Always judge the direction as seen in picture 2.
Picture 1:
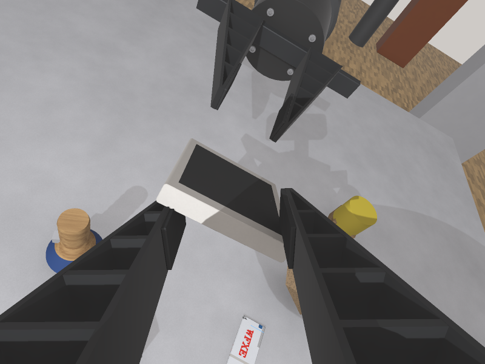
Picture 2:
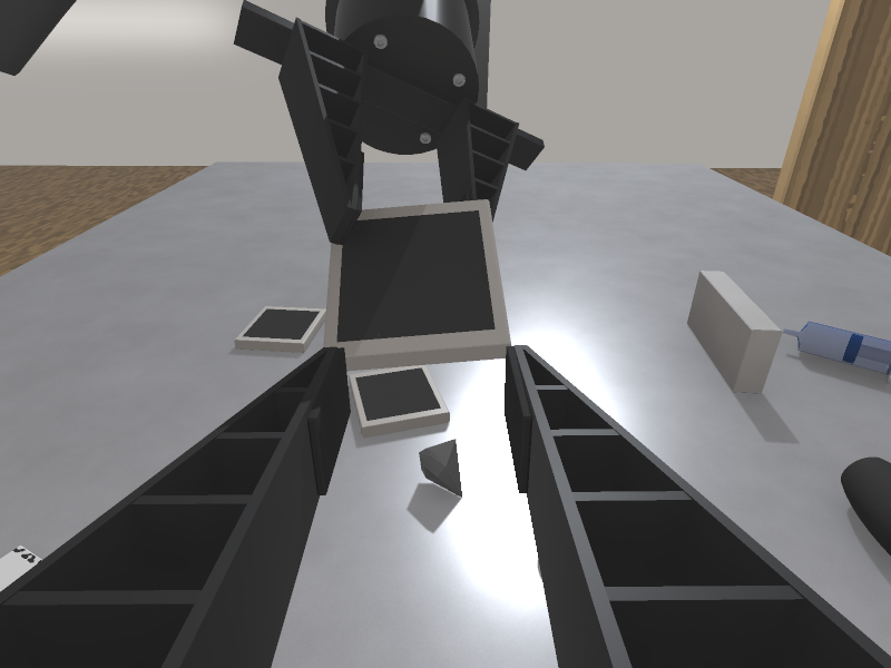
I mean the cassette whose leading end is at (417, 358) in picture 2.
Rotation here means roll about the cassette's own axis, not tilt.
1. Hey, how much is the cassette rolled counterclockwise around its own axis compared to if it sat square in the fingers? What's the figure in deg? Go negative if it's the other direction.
31

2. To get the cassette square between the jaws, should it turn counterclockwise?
No
